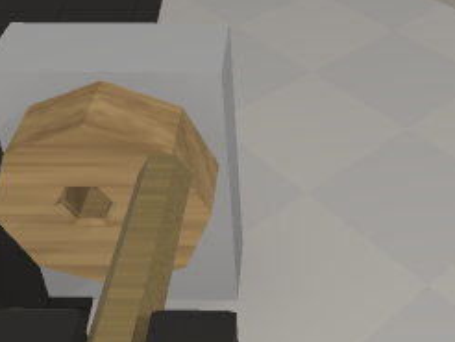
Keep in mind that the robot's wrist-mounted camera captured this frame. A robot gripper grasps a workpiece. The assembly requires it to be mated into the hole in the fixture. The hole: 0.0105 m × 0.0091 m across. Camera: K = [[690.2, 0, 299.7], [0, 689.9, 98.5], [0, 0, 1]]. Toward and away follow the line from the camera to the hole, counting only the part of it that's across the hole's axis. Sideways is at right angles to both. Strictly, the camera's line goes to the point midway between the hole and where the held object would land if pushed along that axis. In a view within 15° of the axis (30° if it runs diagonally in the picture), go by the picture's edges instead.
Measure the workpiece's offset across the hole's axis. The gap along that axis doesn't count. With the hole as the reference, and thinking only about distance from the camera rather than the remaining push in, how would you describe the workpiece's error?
Closer to the camera than the target
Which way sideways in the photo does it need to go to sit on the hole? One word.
left
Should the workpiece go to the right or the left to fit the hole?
It should go to the left.
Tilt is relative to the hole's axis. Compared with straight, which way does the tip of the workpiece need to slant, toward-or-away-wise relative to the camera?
Toward the camera
